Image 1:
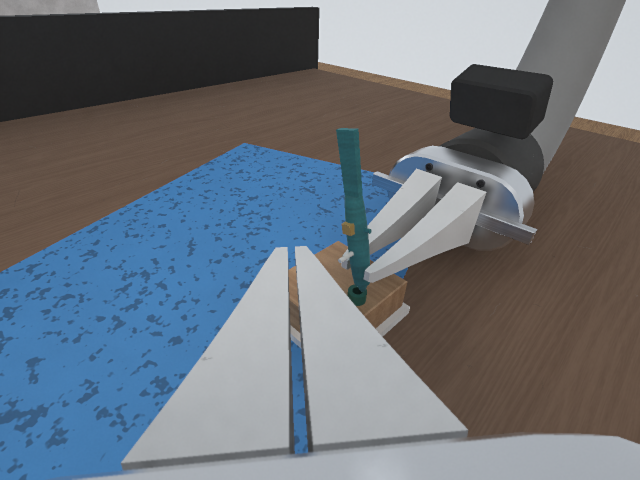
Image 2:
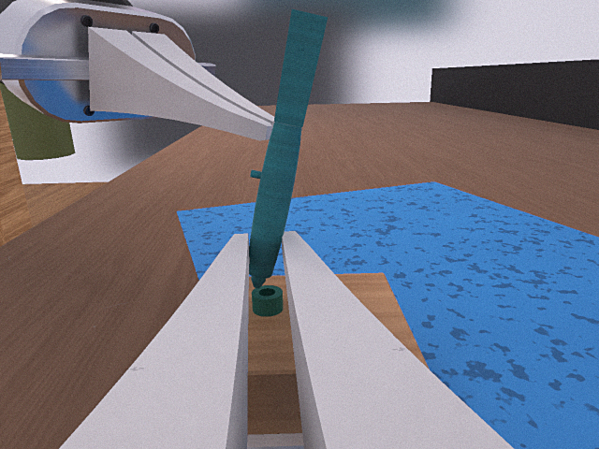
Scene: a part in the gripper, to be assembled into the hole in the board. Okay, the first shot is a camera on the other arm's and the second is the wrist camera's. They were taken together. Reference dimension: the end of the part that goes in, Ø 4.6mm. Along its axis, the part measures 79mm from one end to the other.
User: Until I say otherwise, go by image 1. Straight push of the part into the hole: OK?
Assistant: No. Tilt the part's back end 11° right and 7° towards the camera, pivoting on its tip. Move the part 2.6 mm left and 1.6 mm away from the camera. Then guide it straight in.
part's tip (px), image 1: (362, 290)
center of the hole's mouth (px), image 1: (357, 290)
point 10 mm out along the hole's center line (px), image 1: (359, 275)
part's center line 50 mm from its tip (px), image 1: (353, 196)
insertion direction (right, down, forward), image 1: [-0.03, 0.81, 0.58]
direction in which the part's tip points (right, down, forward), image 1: [0.13, 0.88, 0.45]
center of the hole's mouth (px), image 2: (267, 292)
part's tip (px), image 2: (256, 286)
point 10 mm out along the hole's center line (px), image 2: (265, 262)
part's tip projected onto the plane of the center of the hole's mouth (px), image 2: (257, 292)
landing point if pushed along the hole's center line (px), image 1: (362, 293)
